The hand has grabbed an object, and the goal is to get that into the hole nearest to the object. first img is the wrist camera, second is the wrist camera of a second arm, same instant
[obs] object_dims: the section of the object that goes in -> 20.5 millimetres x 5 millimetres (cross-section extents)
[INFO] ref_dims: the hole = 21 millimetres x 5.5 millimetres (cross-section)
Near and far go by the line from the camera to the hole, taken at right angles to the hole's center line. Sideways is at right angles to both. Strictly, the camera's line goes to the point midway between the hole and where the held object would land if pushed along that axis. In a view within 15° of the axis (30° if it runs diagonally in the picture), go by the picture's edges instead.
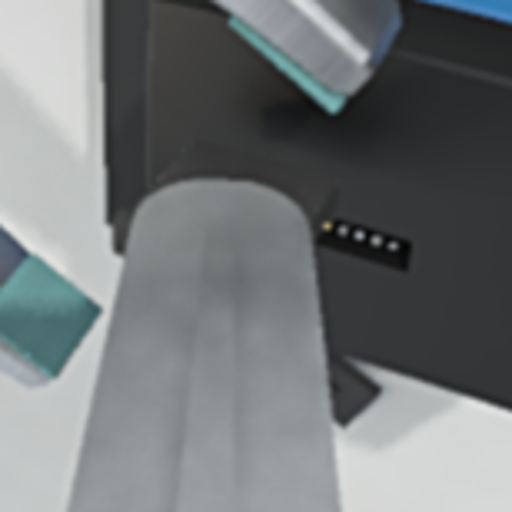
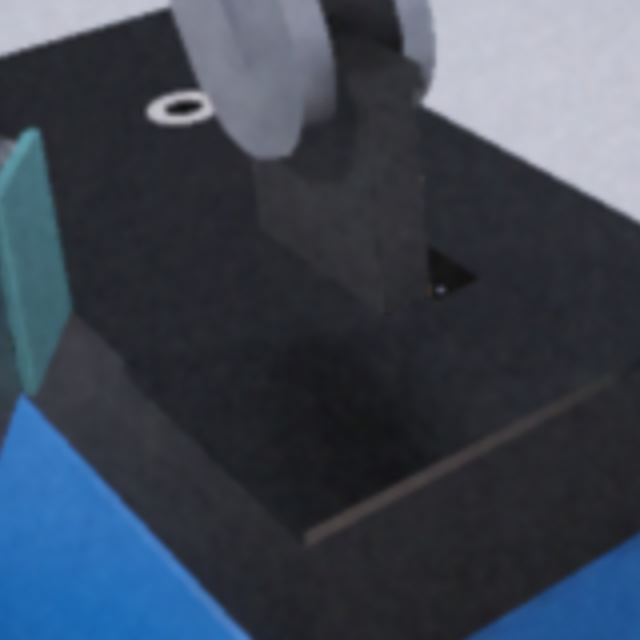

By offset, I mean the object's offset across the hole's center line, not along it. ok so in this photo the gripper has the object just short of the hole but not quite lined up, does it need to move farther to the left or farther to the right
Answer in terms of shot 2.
farther to the right
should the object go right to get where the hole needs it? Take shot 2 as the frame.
yes
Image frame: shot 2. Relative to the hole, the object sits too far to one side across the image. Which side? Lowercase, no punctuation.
left
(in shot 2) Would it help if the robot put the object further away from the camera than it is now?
Yes
